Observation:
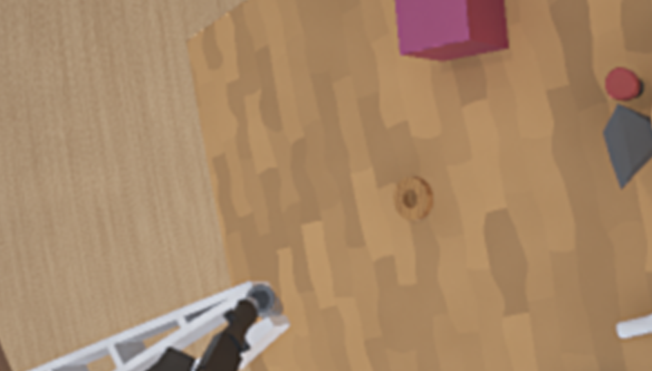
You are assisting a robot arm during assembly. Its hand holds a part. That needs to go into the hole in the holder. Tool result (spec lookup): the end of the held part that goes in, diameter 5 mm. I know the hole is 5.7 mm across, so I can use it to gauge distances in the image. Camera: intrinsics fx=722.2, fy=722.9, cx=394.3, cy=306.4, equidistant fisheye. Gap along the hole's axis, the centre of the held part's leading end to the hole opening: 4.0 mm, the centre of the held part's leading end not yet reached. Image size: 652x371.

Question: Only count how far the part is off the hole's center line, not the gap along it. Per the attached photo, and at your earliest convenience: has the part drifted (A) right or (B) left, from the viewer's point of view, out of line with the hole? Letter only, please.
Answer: B
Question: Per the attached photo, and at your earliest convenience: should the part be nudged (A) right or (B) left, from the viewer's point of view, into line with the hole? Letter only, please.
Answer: A
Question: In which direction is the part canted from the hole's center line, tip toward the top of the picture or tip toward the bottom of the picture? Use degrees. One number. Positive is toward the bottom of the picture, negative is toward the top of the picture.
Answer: -27
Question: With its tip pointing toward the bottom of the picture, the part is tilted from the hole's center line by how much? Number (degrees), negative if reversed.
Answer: -27
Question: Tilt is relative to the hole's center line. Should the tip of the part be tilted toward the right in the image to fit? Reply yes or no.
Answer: no
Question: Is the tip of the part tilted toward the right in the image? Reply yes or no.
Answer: yes
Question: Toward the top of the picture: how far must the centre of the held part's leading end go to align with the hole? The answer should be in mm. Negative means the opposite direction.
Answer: 2.4
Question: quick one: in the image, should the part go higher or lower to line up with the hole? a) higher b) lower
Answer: a
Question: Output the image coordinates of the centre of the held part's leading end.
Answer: [249, 305]
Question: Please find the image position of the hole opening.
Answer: [260, 298]
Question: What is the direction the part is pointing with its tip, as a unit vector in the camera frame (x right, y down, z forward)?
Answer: [-0.01, -0.35, 0.94]
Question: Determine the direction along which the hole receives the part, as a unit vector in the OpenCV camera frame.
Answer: [-0.05, 0.11, 0.99]
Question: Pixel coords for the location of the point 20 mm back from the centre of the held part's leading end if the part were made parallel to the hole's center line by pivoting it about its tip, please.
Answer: [238, 296]
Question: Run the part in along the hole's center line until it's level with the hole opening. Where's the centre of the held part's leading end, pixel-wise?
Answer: [251, 306]
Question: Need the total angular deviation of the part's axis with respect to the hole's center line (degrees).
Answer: 27°
